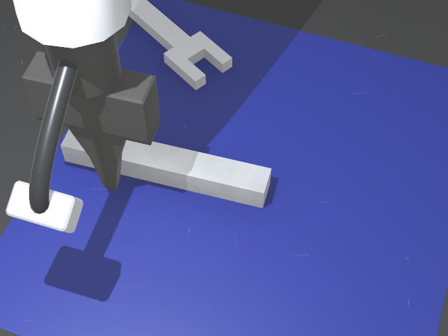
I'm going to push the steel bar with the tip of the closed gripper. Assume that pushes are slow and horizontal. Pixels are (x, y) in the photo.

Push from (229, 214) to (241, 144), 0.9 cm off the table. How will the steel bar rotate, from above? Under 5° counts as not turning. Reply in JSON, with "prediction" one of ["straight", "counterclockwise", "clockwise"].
{"prediction": "counterclockwise"}

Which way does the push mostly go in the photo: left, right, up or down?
up
